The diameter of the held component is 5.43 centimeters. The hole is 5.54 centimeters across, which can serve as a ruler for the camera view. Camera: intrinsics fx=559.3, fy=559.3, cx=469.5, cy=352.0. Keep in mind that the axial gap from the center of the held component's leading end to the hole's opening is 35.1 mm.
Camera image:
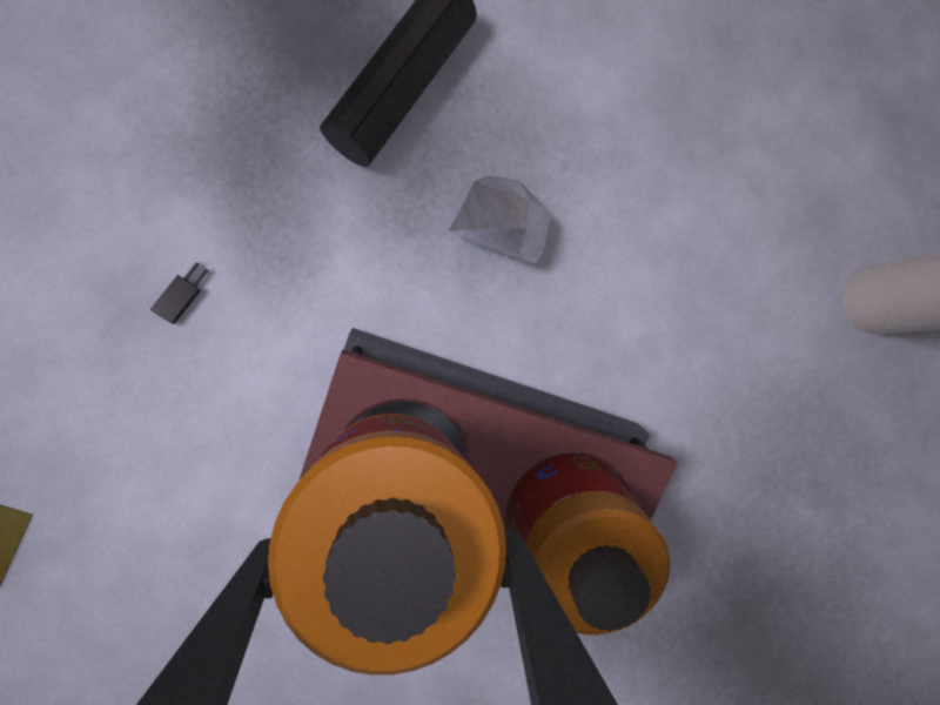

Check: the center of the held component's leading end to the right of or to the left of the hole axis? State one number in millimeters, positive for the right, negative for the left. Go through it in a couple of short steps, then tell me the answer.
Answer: Leading end at (391, 486), hole at (403, 463)
Gap along the axis ≈ 35.1 mm
Pushed straight in, it lands at (394, 448)
Its miss has a component of 9.8 px to the left
Scale that way ≈ 2.33 px/mm
Offset = 9.8 / 2.33 = 4.2 mm
Answer: -4.2
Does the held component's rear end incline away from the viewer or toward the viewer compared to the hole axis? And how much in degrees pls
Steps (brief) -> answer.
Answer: Leading end at (391, 486)
50 mm back along its center line: (390, 522)
If it were straight, that would be at (383, 568)
The difference has a component of 42.6 px toward the viewer
At about 3.17 px/mm, that's 42.6 / 3.17 = 13.4 mm
Its rear end leans asin(13.4 / 50) = 16° that way, so its leading end points away from the viewer
Answer: 16 degrees toward
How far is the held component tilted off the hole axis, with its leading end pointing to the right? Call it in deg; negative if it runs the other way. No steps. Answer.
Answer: -1
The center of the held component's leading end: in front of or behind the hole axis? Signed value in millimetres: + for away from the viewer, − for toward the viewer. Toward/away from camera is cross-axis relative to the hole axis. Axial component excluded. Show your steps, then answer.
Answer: Leading end at (391, 486), hole at (403, 463)
Gap along the axis ≈ 35.1 mm
Pushed straight in, it lands at (394, 448)
Its miss has a component of 14.3 px toward the viewer
Scale that way ≈ 2.15 px/mm
Offset = 14.3 / 2.15 = 6.7 mm
Answer: -6.7
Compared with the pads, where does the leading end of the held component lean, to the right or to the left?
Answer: Left
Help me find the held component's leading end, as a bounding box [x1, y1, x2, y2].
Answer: [321, 418, 458, 554]
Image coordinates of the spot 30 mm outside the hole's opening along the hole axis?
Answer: (401, 496)
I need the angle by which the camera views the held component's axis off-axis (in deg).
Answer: 11
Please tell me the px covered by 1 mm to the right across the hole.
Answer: 2.3
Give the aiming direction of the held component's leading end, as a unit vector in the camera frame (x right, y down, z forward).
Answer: [-0.14, 0.04, 0.99]
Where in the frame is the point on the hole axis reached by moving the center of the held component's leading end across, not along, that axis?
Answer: (401, 503)
